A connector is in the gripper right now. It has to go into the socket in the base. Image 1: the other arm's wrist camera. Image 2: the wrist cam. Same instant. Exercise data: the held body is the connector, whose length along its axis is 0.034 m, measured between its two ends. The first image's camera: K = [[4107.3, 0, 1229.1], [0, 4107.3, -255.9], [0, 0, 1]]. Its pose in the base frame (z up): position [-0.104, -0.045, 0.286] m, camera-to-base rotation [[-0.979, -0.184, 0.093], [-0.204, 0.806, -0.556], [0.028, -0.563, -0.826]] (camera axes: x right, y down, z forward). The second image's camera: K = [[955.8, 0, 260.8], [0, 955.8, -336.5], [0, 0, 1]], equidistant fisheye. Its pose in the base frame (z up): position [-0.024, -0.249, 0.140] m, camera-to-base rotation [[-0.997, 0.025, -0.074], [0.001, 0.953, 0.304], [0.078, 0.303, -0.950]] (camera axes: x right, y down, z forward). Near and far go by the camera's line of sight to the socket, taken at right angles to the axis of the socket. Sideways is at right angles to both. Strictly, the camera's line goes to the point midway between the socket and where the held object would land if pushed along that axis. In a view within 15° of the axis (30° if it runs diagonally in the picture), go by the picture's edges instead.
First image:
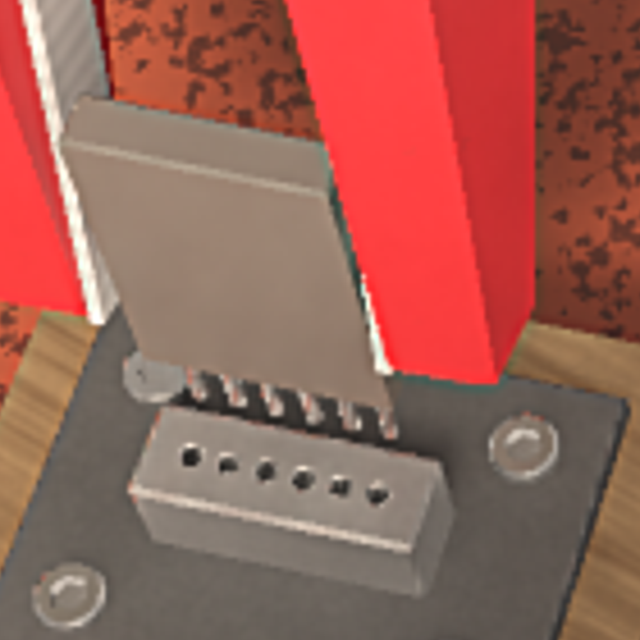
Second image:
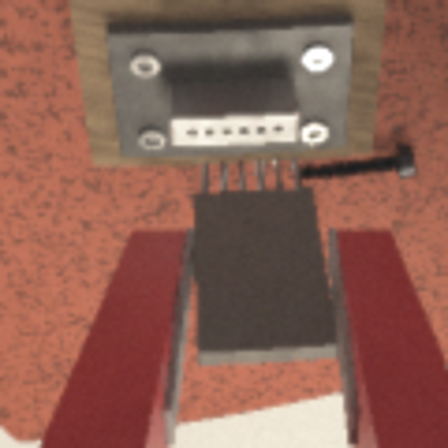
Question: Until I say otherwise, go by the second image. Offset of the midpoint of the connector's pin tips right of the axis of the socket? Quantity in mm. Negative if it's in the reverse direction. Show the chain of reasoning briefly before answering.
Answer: Tip at (250, 162), socket at (235, 131)
Gap along the axis ≈ 7.7 mm
Pushed straight in, it lands at (246, 125)
Its miss has a component of 11.5 px right
Scale that way ≈ 6.76 px/mm
Offset = 11.5 / 6.76 = 1.7 mm
Answer: 1.7

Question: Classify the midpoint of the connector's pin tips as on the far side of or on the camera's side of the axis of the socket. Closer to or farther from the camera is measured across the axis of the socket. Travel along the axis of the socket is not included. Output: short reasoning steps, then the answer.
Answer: The second image: tip at (250, 162), socket at (235, 131)
The first image: tip at (295, 412), socket at (284, 474)
Let g be the gap along the axis, d the offset away from the second image's camera, and s the offset to the right in the second image
s ≈ 1.7 mm
In the second image it looks 4.7 mm out along the axis: 0.72 g + 0.7 d - 0.01 s = 4.7
In the first image it looks 3.4 mm out along the axis: 0.45 g - 0.73 d - 0.52 s = 3.4
Solving: g = 7.7 mm, d = -1.1 mm
Answer: camera's side

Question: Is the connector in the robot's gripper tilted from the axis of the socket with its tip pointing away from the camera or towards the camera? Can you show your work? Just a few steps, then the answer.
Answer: If it were straight, the connector would be seen about 48° from end-on
It's seen about 46° from end-on
Its back end leans 48 - 46 = 2° towards the camera, so its tip points away from the camera
Answer: away

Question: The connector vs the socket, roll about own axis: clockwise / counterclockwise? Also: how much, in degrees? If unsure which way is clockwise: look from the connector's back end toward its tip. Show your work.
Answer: Across its tip, its midline runs from (202, 163) to (297, 159)
Matched to the socket, that would run from (202, 164) to (297, 159)
So it's rolled about 0°
Answer: 0°

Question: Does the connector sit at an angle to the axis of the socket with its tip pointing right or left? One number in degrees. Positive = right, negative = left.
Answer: 0

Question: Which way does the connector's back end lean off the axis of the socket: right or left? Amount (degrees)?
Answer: 0°
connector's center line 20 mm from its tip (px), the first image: (242, 260)
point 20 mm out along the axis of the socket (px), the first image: (231, 338)
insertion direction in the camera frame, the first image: [-0.03, 0.56, 0.83]
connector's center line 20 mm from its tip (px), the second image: (259, 269)
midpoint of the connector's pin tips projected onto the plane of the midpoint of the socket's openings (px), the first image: (314, 462)
